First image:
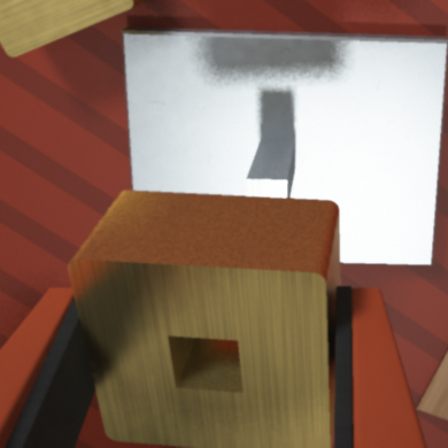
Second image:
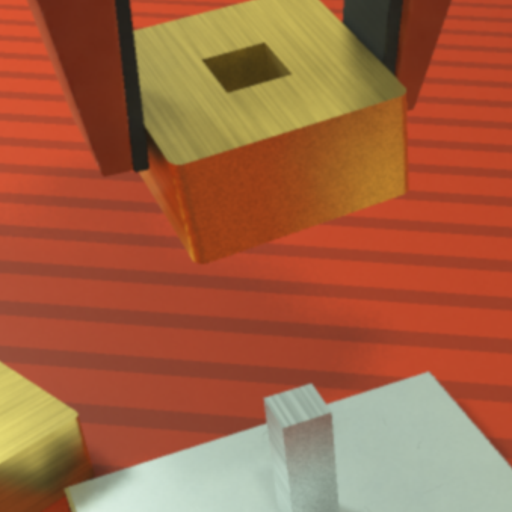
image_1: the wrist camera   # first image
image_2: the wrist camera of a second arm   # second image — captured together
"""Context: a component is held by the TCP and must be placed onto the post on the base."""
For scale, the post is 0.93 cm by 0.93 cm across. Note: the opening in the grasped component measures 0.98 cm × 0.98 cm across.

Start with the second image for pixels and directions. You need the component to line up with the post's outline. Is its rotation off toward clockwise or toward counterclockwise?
It's off toward counterclockwise.
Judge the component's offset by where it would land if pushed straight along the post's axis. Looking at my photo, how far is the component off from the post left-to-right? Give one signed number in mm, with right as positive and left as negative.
-1.4 mm
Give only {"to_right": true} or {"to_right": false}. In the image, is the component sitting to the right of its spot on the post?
{"to_right": false}
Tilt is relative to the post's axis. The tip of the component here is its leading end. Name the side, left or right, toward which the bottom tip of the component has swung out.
right
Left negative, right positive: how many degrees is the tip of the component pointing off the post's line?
2°
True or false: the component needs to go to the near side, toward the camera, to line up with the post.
True
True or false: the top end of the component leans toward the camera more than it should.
True
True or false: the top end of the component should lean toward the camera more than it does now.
False
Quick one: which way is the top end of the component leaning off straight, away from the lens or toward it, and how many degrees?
Toward the lens, 11°
